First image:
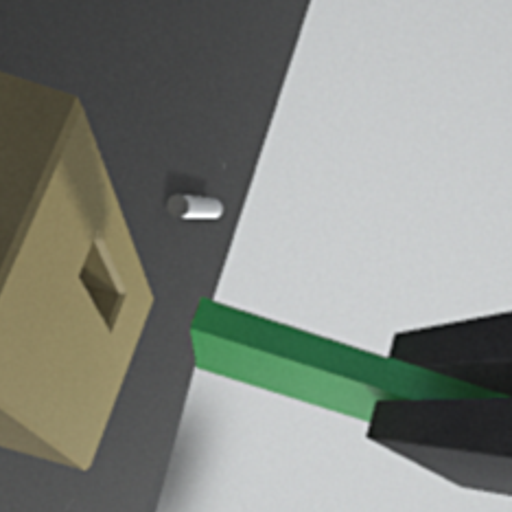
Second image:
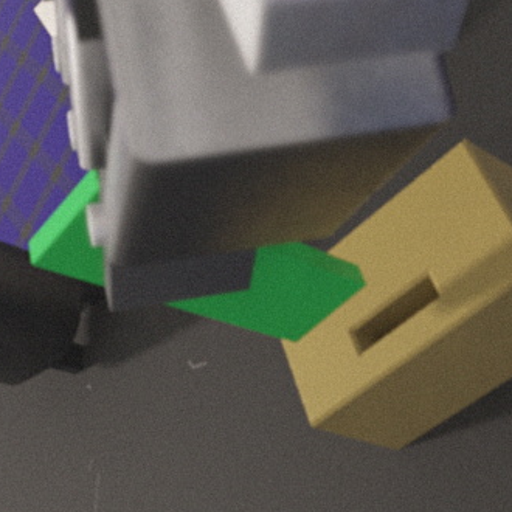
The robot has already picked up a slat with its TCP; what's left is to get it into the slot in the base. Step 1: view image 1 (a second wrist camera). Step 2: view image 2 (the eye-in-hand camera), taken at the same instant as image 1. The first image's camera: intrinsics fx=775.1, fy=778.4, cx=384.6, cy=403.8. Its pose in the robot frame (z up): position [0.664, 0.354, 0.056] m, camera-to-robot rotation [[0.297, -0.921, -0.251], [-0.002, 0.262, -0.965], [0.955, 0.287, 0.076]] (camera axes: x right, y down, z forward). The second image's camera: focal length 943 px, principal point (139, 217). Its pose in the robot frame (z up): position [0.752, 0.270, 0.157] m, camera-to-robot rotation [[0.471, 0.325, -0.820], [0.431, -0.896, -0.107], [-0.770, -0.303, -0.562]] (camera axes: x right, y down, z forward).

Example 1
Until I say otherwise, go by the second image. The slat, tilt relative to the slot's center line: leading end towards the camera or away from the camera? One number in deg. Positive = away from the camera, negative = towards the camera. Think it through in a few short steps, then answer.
Leading end at (327, 305)
50 mm back along its center line: (85, 223)
If it were straight, that would be at (93, 216)
The difference has a component of 5.3 px away from the camera
At about 3.69 px/mm, that's 5.3 / 3.69 = 1.4 mm
Its rear end leans asin(1.4 / 50) = 2° that way, so its leading end points towards the camera
=> -2
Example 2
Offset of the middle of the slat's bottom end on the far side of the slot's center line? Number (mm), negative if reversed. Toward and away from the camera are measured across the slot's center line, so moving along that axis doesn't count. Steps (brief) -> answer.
The second image: leading end at (327, 305), slot at (393, 313)
The first image: leading end at (198, 334), slot at (105, 285)
Let g be the gap along the axis, d the offset away from the second image's camera, and s the offset downward in the second image
s ≈ 2.8 mm
In the second image it looks 10.5 mm out along the axis: 0.64 g + 0.77 d - 0.01 s = 10.5
In the first image it looks 12.6 mm out along the axis: 0.96 g + 0.1 d + 0.27 s = 12.6
Solving: g = 11.9 mm, d = 3.7 mm
=> 3.7
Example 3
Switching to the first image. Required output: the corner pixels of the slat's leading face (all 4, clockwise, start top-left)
(200, 296), (205, 340), (195, 368), (189, 327)
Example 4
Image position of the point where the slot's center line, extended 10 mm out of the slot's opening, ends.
(183, 309)
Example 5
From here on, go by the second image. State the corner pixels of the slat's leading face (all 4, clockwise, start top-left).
(289, 323), (359, 265), (367, 285), (296, 343)
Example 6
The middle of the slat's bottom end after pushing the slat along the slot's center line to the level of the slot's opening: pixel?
(371, 322)
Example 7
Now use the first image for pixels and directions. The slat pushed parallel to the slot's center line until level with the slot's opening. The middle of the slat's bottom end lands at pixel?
(108, 307)
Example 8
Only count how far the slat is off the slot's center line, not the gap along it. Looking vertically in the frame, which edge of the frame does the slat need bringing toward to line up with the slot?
The top edge
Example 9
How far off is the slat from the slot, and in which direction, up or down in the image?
2.5 mm down
